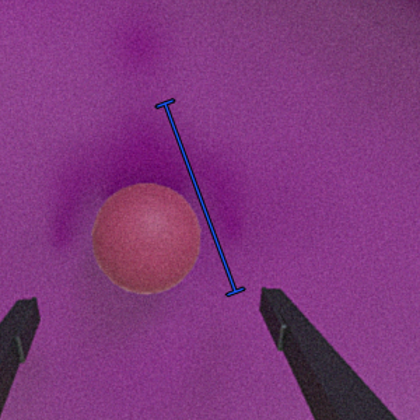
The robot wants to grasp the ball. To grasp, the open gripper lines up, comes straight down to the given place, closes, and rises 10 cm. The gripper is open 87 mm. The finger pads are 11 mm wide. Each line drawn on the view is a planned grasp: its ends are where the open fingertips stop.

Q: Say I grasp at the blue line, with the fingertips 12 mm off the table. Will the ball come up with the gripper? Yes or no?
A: No
